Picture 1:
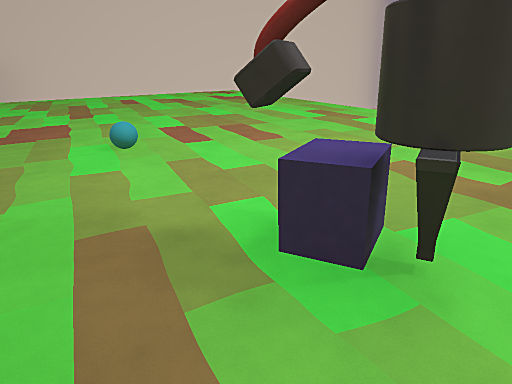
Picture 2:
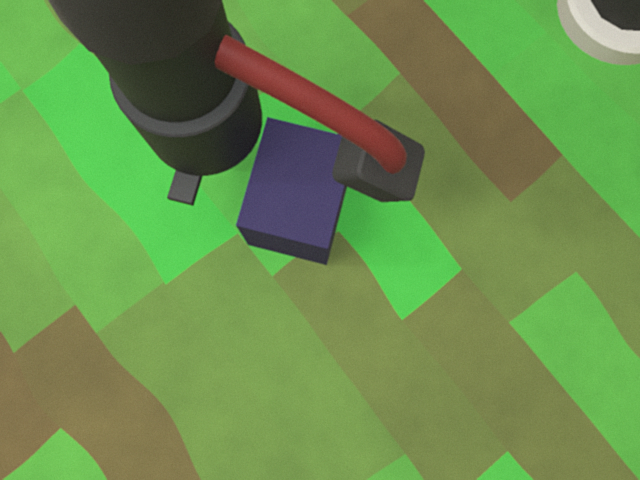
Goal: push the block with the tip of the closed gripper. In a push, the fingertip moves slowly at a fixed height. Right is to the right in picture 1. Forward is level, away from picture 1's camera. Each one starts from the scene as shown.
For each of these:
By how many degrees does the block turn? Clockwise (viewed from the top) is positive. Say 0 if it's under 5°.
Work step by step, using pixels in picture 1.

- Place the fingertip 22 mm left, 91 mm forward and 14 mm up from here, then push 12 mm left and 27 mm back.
Center of mass: (336, 196)
Path: (350, 184) to (343, 196)
Looking along the push, its line passes 1 mm left of the center of mass.
That leaves almost no lever to turn it.
Answer: 0

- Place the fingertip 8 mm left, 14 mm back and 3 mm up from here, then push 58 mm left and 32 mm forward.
Center of mass: (336, 196)
Path: (422, 264) to (306, 239)
Looking along the push, its line passes 33 mm left of the center of mass.
Pushing on the left turns it clockwise.
Answer: 37
